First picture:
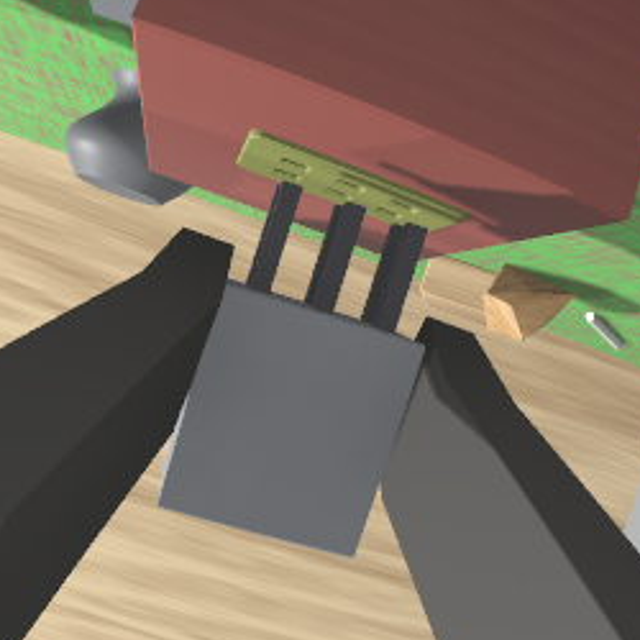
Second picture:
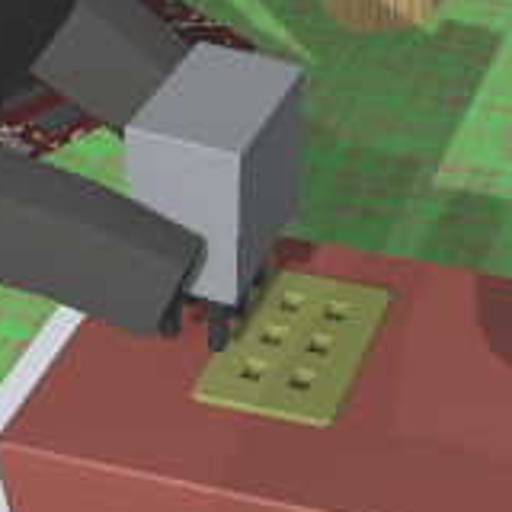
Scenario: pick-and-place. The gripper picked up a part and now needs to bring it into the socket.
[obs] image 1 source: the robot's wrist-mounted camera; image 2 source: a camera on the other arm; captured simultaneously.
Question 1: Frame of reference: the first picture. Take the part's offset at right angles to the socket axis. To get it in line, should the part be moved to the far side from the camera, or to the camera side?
To the far side from the camera, 13 mm.
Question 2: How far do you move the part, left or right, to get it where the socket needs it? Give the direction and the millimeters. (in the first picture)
1 mm left
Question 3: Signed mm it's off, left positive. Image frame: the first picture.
-1 mm
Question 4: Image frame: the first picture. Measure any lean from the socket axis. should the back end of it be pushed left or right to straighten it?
left
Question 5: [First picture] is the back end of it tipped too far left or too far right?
right
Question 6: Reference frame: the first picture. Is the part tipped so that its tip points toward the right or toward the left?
Its tip points toward the left.
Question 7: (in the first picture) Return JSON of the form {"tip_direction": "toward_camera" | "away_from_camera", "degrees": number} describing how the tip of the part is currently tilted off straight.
{"tip_direction": "toward_camera", "degrees": 6}
